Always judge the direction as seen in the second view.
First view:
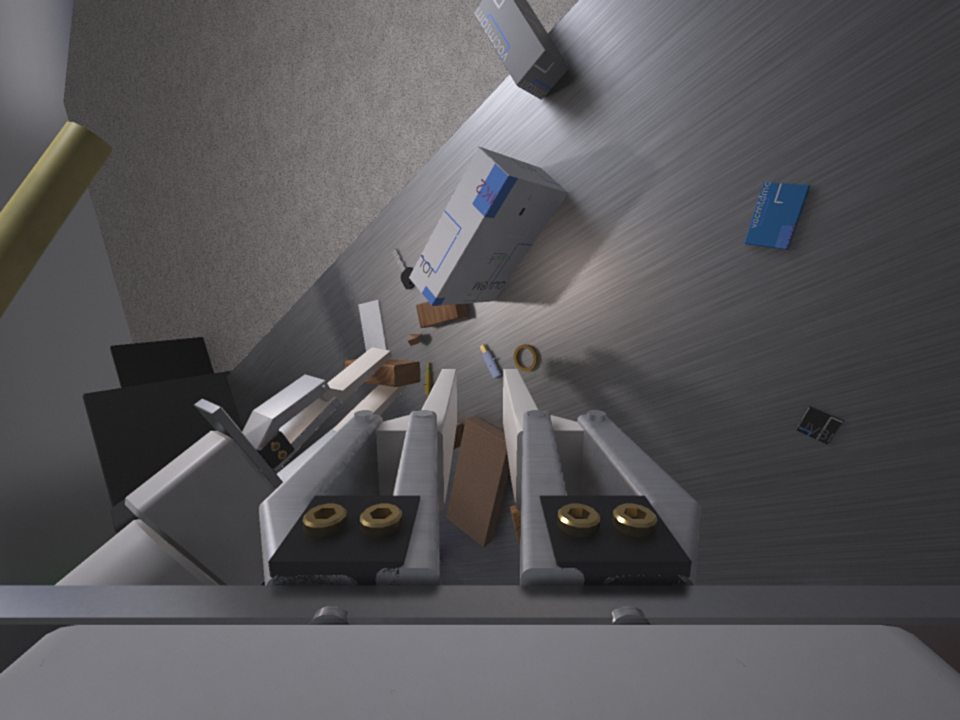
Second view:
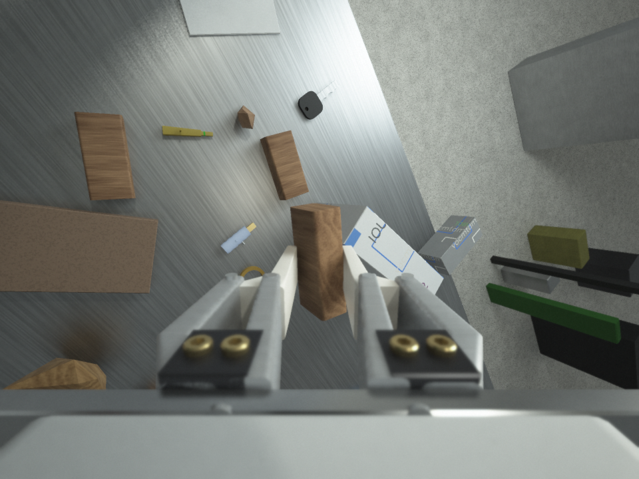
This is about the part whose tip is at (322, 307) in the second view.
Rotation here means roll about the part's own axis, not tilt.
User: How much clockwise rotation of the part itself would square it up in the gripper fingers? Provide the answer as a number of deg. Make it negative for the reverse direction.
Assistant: +31

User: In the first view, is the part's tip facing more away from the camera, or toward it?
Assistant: Toward

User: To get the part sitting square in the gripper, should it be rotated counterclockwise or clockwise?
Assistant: Clockwise
